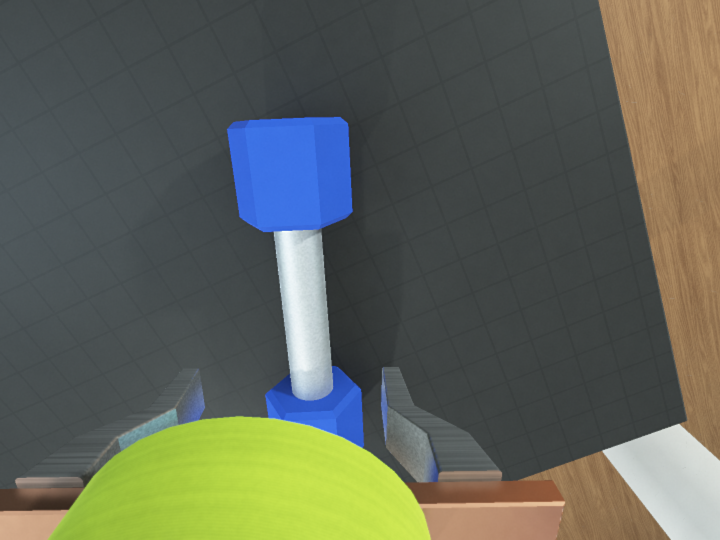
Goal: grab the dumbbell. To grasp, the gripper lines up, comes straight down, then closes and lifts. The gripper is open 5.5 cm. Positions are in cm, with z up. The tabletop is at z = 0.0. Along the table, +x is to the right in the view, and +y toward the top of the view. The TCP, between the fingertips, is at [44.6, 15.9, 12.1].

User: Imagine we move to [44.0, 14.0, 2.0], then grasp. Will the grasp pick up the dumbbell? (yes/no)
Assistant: yes

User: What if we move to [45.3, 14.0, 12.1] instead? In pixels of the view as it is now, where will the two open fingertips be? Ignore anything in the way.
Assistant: [231, 436] and [402, 434]

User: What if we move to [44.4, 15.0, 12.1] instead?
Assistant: [199, 413] and [374, 411]
